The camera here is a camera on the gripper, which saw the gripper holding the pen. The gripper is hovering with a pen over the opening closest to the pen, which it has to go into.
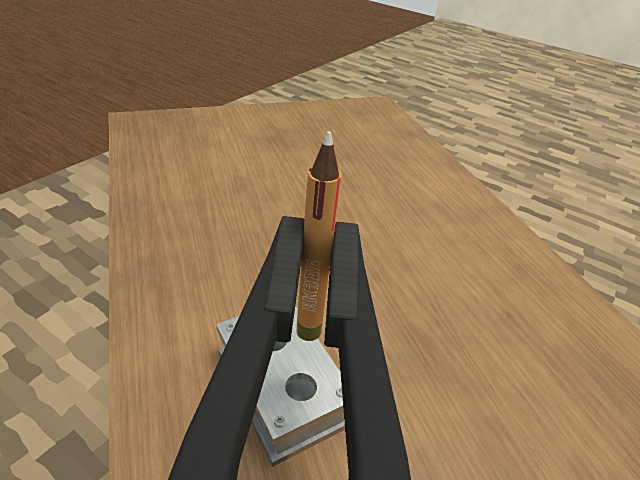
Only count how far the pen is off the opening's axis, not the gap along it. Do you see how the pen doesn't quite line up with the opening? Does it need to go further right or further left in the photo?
It needs to go further left.
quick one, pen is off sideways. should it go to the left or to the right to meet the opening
to the left
